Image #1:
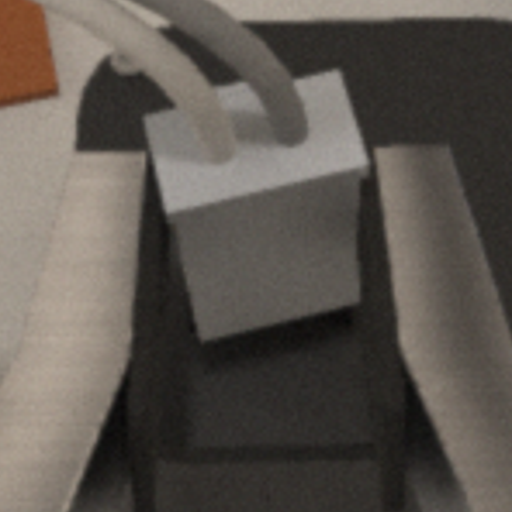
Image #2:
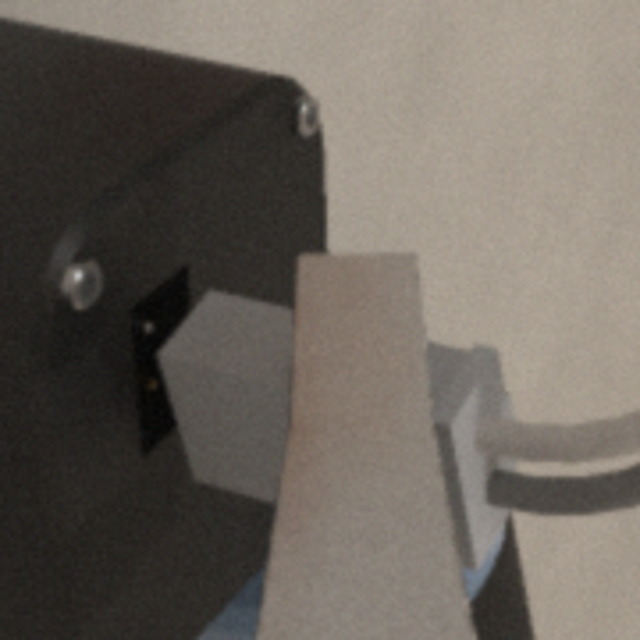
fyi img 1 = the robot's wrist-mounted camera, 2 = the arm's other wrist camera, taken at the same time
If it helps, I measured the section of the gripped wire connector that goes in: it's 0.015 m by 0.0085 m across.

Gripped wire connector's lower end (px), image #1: [270, 281]
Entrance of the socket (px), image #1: [268, 284]
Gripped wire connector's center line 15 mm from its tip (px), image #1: [262, 209]
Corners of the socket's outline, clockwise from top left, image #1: [188, 242], [347, 239], [352, 327], [187, 330]
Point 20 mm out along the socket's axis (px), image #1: [267, 190]
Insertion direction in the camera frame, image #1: [0.02, 0.60, 0.80]
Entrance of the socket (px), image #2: [164, 360]
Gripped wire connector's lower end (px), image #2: [199, 385]
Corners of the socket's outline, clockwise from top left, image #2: [129, 308], [187, 262], [197, 408], [141, 459]
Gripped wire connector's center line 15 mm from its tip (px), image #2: [349, 424]
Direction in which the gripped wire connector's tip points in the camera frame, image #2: [-0.87, -0.14, 0.47]
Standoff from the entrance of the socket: 5 mm
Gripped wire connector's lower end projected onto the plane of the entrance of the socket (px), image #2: [153, 371]
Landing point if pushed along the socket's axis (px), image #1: [270, 301]
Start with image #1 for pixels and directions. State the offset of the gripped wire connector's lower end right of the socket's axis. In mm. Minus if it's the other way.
0
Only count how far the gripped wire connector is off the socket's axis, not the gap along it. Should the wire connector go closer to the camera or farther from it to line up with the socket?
Farther
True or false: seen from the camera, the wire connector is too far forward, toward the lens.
True
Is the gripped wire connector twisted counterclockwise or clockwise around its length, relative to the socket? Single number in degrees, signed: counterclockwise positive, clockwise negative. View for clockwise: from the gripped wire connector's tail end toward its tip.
13
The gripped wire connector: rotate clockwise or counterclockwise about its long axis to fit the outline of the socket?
Clockwise
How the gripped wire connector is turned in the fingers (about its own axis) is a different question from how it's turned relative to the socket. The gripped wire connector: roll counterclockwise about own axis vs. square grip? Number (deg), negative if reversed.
13
